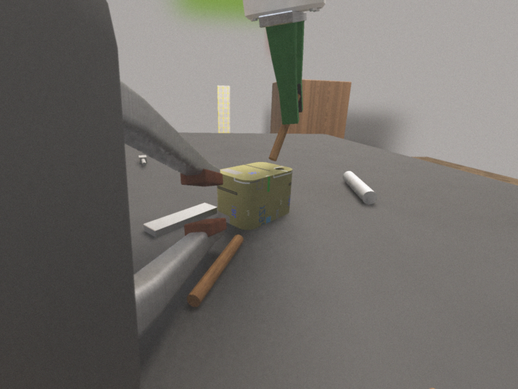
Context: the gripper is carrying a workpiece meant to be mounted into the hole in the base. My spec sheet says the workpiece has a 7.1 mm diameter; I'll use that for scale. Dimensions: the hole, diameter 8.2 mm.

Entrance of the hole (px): (279, 168)
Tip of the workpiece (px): (272, 159)
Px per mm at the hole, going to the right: 1.2
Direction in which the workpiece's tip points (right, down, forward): [-0.35, 0.92, -0.16]
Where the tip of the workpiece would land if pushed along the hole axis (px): (272, 169)
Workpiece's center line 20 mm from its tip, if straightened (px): (273, 135)
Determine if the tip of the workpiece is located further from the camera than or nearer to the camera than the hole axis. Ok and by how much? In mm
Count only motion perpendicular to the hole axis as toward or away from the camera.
Hard to tell from this view: probably between 11 mm nearer and 5 mm further. A closer look or another angle would help.
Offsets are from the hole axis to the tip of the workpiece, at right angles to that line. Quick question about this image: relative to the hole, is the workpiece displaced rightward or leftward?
It's displaced leftward.
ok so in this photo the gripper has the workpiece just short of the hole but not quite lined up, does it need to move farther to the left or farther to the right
farther to the right
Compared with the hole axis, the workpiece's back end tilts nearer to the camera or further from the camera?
Further
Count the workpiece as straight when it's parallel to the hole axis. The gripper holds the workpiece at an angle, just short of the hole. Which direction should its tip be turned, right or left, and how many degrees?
Right, 16.7 degrees
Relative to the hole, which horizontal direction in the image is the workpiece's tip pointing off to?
Left
